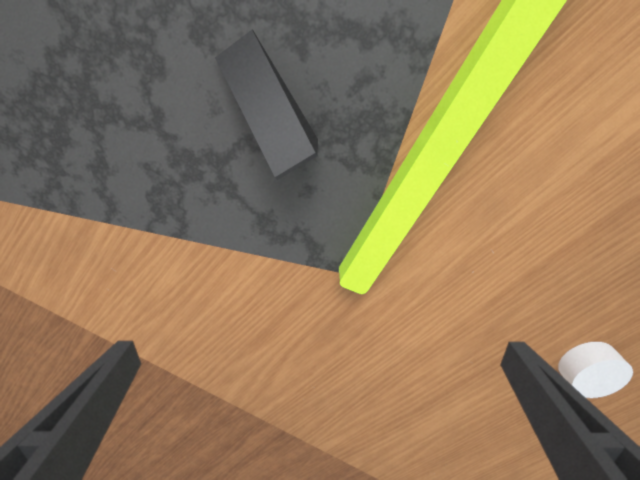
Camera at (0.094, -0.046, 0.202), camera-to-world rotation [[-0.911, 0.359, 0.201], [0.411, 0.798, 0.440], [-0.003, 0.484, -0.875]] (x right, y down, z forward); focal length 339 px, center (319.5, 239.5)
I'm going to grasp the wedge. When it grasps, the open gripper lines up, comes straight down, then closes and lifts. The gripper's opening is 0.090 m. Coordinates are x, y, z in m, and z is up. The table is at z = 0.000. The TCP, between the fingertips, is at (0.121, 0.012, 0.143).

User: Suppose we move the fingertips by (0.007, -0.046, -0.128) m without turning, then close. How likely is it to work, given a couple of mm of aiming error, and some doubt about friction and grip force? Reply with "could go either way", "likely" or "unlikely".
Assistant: could go either way

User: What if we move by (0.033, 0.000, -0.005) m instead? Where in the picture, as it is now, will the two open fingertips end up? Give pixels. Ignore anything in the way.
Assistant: (49, 373) and (372, 374)

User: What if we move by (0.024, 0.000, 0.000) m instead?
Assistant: (64, 379) and (411, 379)

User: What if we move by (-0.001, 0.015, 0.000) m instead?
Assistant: (174, 387) and (515, 388)

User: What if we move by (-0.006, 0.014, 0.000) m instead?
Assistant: (191, 381) and (537, 382)

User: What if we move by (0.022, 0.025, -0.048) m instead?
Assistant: (188, 318) and (405, 319)
